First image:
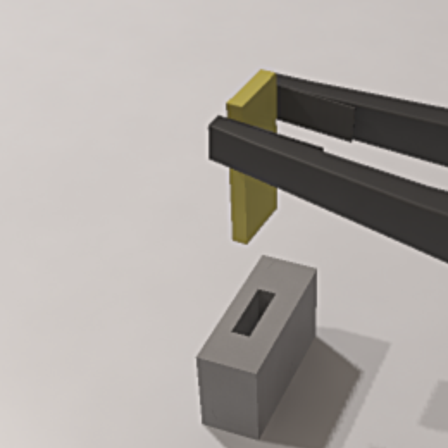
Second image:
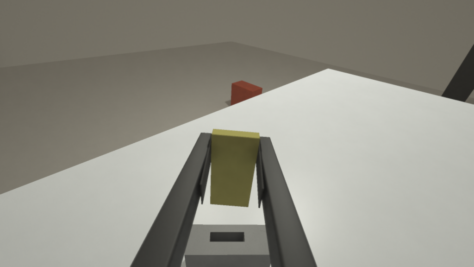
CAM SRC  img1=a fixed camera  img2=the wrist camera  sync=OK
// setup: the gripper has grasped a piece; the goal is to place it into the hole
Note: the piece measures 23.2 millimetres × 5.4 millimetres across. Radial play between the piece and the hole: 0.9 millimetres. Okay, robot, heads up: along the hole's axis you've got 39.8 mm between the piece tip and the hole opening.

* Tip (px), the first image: (255, 224)
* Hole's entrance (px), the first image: (254, 312)
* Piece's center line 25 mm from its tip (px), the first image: (253, 159)
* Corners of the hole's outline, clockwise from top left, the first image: (258, 288), (276, 293), (249, 337), (230, 331)
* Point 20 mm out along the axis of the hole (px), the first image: (252, 269)
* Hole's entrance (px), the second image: (227, 236)
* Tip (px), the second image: (229, 202)
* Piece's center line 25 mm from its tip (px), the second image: (232, 172)
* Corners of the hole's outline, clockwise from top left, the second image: (210, 232), (244, 232), (244, 241), (209, 241)
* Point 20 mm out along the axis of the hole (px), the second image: (228, 219)
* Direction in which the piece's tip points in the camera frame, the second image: [-0.08, 0.84, 0.53]
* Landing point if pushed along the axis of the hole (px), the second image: (227, 238)
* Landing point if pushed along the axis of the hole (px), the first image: (258, 313)

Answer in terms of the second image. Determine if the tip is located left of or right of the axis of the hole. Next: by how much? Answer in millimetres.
0.2 mm right

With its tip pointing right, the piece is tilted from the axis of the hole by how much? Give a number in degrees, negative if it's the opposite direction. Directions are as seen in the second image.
-1

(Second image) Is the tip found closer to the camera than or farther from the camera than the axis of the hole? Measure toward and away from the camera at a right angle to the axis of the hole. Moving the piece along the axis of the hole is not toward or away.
Closer

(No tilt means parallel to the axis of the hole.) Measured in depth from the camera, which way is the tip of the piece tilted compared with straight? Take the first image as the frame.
Toward the camera

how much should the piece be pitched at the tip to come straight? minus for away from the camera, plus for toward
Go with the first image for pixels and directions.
-2°
